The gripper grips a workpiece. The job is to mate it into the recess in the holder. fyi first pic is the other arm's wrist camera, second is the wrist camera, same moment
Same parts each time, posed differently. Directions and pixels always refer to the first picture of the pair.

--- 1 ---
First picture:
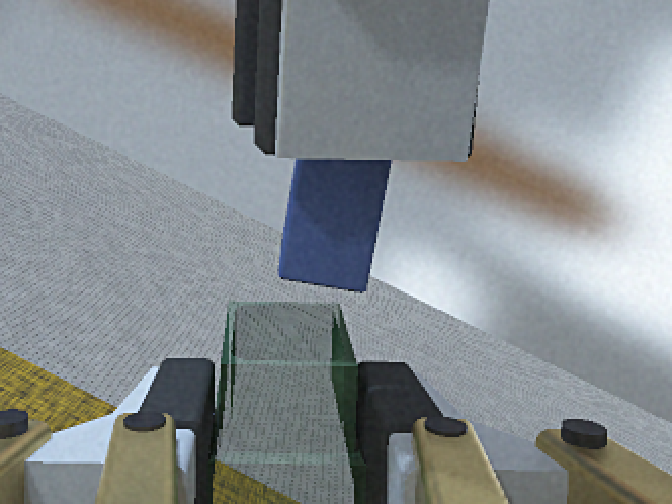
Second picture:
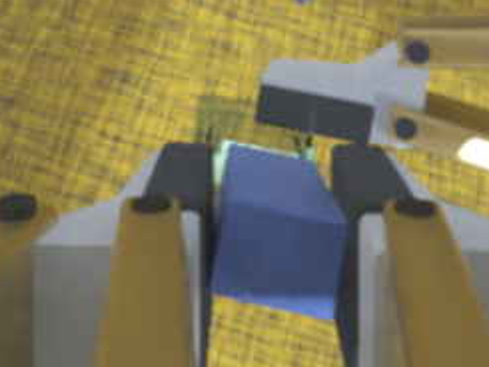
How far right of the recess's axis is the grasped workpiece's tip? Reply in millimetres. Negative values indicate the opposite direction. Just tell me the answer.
+4.7
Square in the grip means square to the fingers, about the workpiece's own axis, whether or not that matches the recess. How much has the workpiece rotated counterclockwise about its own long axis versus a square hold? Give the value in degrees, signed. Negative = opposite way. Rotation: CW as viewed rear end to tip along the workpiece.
-12
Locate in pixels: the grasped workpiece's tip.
(320,268)
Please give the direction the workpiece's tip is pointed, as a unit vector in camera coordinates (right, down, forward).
[-0.16, 0.97, 0.16]
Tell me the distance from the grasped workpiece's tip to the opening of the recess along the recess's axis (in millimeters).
10.5 mm

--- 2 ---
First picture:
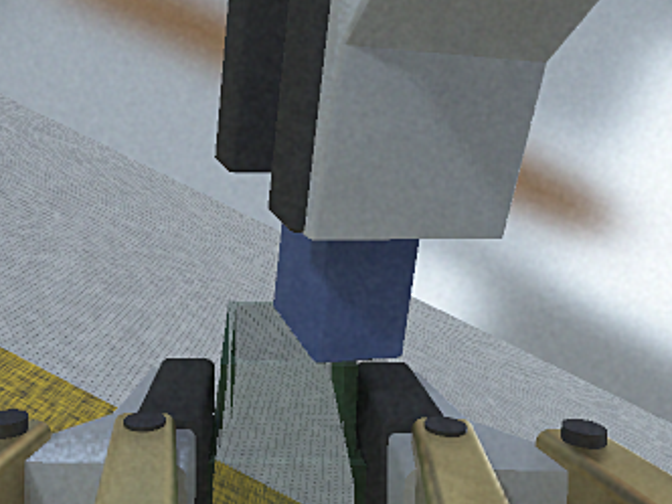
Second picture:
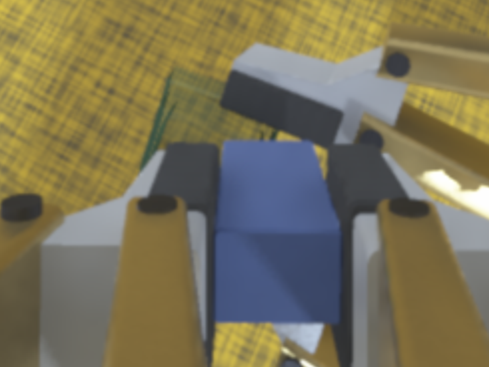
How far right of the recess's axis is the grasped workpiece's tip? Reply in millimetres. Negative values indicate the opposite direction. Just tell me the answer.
+6.6
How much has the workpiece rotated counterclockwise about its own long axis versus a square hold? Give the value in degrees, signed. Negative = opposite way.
0
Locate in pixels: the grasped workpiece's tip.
(333,331)
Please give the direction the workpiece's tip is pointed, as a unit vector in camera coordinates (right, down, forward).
[-0.10, 0.97, 0.20]
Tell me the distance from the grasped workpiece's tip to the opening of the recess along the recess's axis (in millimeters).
5.0 mm

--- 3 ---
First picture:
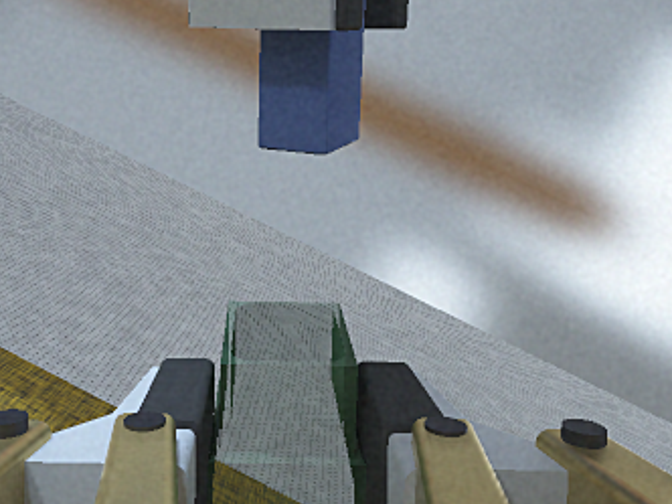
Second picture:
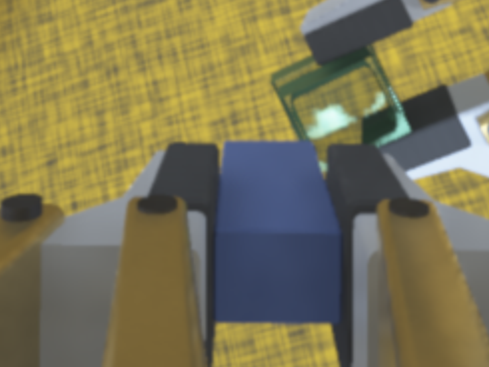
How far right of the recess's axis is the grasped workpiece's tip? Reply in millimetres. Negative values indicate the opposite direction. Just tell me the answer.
+3.0
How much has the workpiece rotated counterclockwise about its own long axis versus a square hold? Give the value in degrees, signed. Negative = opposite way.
0
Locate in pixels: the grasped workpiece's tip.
(310,144)
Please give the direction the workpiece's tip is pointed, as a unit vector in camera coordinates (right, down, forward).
[-0.02, 0.98, 0.20]
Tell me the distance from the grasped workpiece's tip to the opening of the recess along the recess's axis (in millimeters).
25.7 mm

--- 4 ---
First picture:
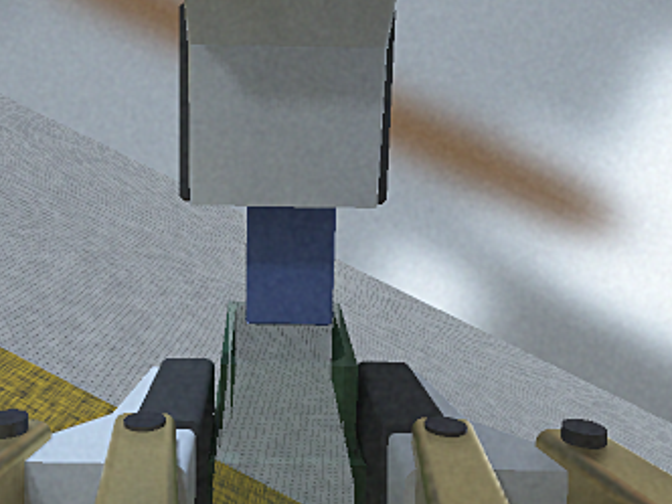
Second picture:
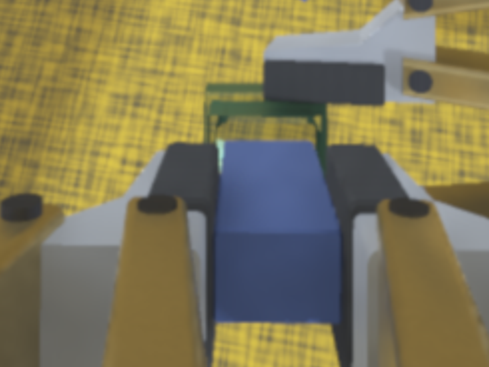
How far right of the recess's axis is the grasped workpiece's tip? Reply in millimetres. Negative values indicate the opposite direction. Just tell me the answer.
0.0
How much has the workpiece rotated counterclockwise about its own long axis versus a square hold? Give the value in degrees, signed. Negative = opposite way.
0
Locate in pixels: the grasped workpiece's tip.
(287,303)
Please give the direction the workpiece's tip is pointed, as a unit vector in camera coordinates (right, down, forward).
[-0.02, 0.99, 0.16]
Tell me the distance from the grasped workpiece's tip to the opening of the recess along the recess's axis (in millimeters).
4.1 mm

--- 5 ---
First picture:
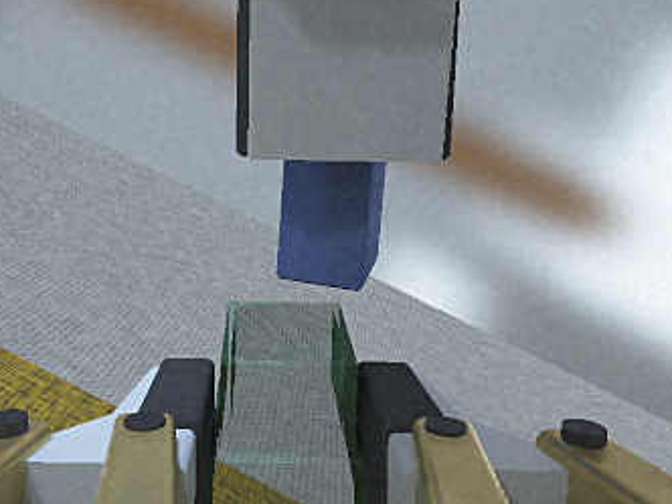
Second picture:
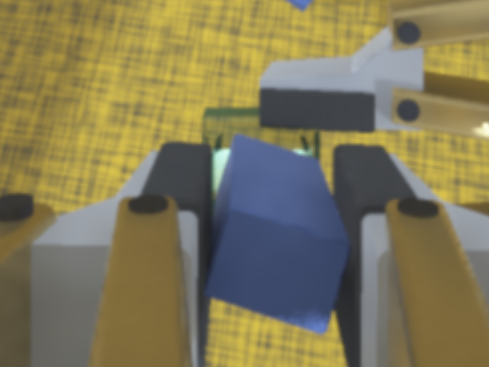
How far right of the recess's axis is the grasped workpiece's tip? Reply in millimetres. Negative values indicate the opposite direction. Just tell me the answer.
+6.1
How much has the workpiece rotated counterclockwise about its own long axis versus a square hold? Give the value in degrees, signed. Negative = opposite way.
-17
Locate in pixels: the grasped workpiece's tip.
(329,268)
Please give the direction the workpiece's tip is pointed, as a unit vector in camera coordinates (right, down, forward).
[-0.06, 0.98, 0.16]
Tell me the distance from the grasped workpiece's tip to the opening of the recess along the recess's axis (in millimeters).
10.0 mm
